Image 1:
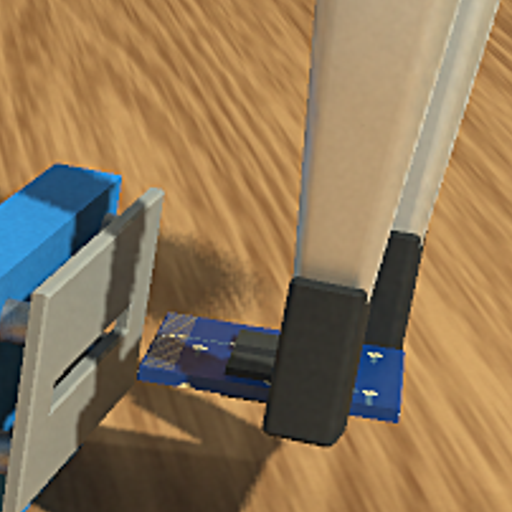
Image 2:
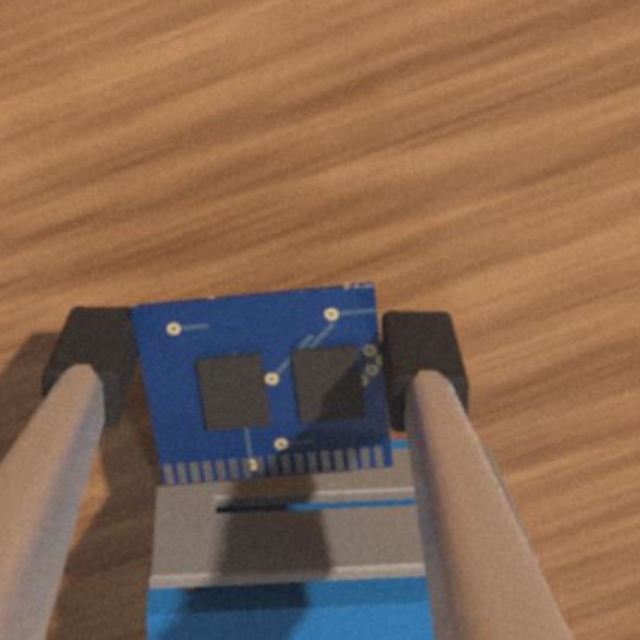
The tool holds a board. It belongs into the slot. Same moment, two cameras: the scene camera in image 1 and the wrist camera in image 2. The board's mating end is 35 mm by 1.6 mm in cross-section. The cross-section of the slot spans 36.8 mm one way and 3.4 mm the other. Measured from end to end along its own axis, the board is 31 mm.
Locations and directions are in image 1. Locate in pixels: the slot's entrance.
(93, 355)
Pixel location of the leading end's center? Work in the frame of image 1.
(152, 344)
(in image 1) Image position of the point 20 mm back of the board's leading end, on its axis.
(313, 370)
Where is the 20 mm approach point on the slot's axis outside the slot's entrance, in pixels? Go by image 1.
(254, 389)
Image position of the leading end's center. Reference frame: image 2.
(278, 473)
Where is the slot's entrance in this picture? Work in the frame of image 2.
(334, 499)
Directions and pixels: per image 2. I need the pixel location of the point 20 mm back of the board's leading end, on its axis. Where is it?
(261, 361)
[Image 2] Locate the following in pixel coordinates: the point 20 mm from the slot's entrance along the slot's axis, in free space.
(337, 387)
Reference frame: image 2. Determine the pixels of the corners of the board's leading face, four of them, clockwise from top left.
(165, 479), (392, 461), (393, 467), (164, 486)
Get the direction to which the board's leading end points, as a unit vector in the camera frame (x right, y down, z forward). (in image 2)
[0.13, 0.94, 0.32]
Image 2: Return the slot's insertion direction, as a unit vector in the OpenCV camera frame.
[0.00, 0.95, 0.30]
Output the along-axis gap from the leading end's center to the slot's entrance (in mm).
5
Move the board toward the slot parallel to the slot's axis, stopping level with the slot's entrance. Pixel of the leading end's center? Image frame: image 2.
(278, 502)
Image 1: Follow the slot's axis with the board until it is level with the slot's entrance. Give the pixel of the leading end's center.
(112, 335)
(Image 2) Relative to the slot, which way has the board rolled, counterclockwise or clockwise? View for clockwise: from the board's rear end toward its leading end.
Clockwise
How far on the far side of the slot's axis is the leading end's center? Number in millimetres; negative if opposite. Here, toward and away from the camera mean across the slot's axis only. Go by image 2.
-1
